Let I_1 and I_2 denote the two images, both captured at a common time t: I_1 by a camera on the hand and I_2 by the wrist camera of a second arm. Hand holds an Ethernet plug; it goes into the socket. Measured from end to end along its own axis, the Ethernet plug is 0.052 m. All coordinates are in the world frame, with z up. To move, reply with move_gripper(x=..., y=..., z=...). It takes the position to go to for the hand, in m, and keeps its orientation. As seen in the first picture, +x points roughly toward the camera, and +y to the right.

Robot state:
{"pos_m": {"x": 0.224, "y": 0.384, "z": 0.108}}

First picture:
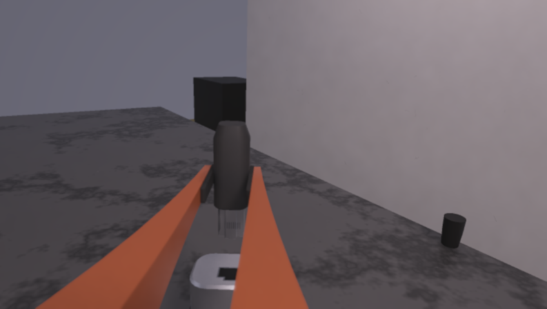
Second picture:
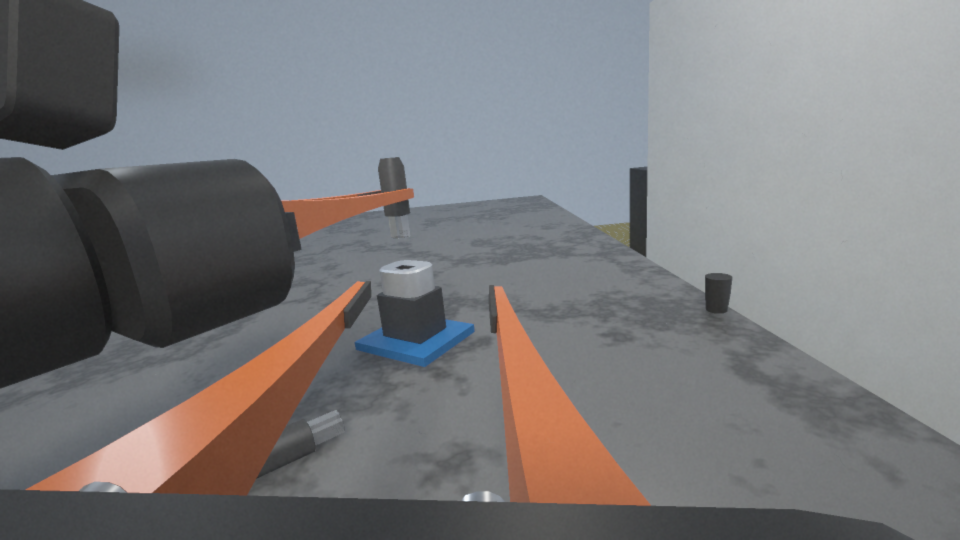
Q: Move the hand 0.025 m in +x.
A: move_gripper(x=0.249, y=0.384, z=0.108)

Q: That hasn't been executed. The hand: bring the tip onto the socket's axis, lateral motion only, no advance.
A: move_gripper(x=0.224, y=0.384, z=0.108)
